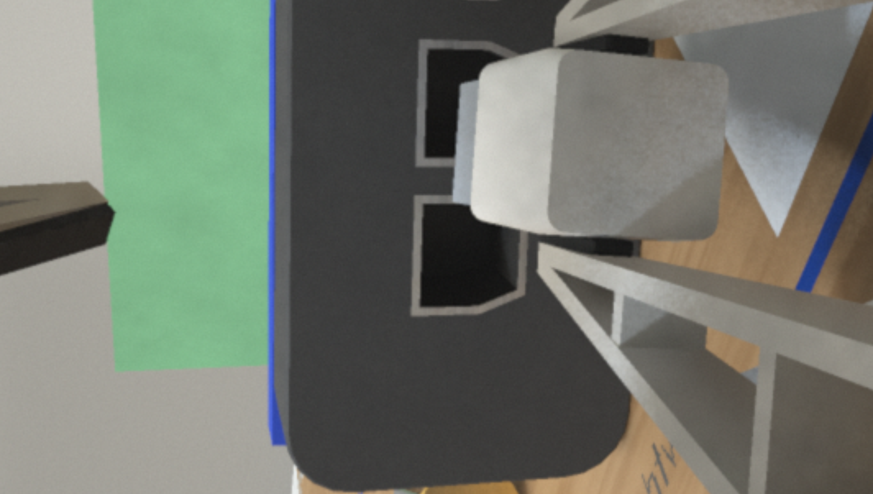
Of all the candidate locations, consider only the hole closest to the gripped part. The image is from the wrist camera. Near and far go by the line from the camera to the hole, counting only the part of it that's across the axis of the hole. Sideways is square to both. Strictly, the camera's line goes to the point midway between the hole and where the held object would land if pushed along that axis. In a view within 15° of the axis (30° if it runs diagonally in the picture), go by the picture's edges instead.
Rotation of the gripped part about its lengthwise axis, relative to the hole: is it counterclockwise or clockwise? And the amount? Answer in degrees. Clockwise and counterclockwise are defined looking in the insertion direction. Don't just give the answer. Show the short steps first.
Across its tip, its midline runs from [505, 205] to [513, 89]
Matched to the hole, that would run from [509, 205] to [509, 88]
So it's rolled about 4° clockwise
Answer: 4° clockwise
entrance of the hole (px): [476, 104]
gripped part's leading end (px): [509, 147]
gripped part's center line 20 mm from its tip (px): [560, 147]
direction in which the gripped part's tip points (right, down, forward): [-0.28, -0.06, 0.96]
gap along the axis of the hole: 18.1 mm
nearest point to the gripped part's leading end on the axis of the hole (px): [511, 123]
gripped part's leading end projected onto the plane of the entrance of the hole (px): [474, 125]
